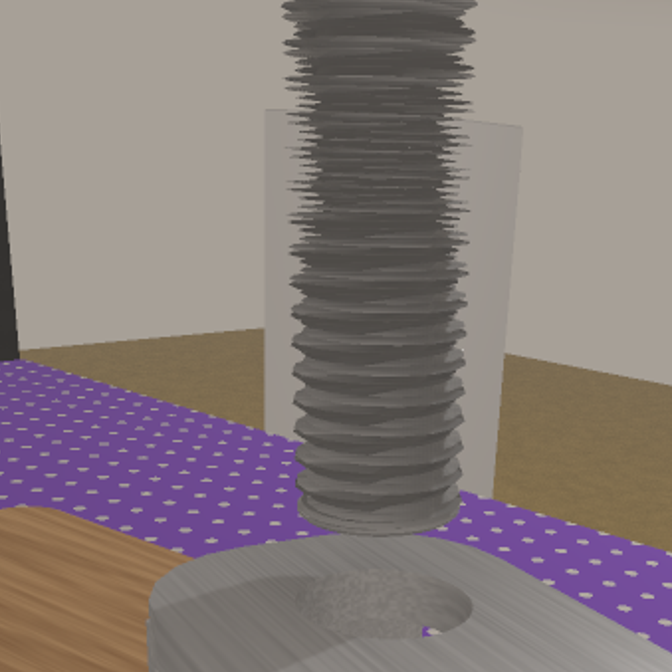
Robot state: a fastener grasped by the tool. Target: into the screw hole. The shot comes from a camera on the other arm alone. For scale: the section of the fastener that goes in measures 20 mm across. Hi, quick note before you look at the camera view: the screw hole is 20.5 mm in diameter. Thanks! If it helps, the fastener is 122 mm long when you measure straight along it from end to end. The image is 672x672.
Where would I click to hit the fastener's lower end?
[378, 511]

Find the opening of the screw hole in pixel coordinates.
[384, 601]

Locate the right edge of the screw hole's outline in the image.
[472, 605]

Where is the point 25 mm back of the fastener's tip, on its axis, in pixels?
[379, 293]

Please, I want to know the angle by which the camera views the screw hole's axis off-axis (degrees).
67

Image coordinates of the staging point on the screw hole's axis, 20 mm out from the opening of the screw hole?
[392, 431]

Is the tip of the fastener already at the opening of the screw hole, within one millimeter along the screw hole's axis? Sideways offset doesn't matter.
No

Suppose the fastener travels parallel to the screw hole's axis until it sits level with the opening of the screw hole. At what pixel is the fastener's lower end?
[375, 578]

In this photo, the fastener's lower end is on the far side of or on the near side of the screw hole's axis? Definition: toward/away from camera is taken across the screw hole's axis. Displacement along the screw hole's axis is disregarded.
Far side

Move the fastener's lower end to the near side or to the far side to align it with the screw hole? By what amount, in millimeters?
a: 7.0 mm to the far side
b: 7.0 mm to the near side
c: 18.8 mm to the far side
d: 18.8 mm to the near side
b

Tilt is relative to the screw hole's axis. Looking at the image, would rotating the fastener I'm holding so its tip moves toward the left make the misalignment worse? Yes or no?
No

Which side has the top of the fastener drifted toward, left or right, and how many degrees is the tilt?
Left, 2°

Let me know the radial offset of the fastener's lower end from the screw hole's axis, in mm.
7.1
